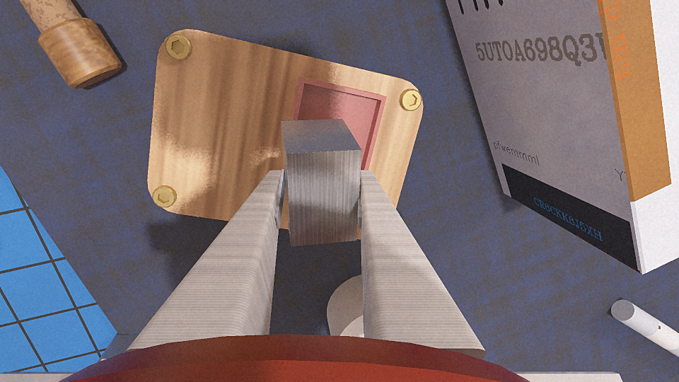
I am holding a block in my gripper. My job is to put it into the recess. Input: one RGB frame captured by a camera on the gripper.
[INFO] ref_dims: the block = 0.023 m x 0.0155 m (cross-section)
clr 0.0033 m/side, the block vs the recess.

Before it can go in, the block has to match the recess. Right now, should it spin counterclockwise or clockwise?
clockwise

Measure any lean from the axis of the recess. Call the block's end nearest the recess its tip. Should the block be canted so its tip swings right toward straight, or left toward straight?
Right

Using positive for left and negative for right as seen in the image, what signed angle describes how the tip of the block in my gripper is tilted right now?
2°

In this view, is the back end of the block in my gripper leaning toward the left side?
No

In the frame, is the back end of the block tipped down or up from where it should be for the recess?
down

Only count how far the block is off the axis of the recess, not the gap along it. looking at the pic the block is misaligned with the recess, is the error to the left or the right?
to the left

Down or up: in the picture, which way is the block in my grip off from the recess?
down

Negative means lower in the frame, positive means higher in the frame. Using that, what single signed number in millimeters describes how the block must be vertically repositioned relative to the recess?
+2.7 mm

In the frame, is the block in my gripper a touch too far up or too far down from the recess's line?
down
